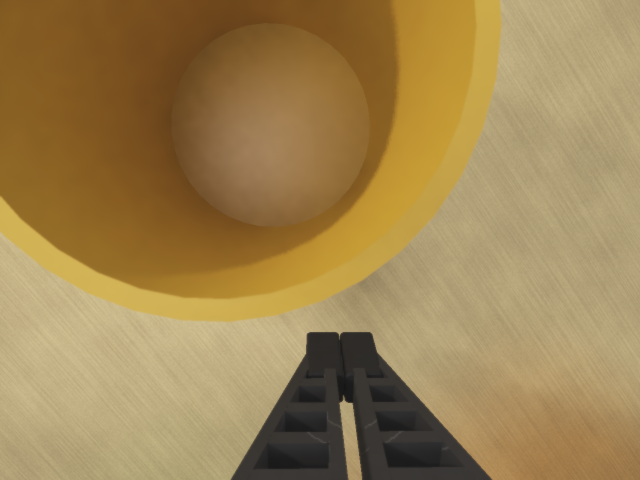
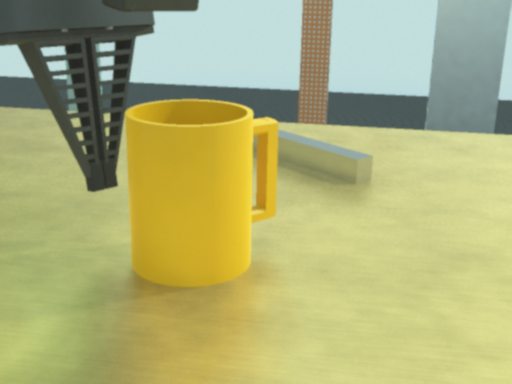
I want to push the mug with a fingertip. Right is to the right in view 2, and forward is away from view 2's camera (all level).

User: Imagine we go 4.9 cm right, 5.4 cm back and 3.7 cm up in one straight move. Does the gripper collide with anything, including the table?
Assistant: Yes.
